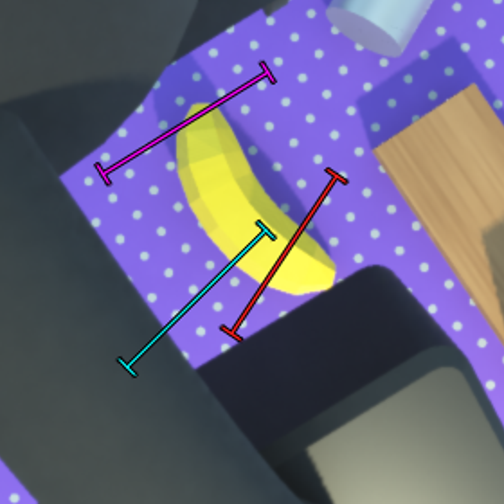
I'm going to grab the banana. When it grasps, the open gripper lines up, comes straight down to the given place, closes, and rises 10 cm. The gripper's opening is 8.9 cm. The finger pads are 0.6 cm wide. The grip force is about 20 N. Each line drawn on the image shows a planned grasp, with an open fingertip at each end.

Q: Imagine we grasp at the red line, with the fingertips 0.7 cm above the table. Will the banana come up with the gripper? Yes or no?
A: Yes
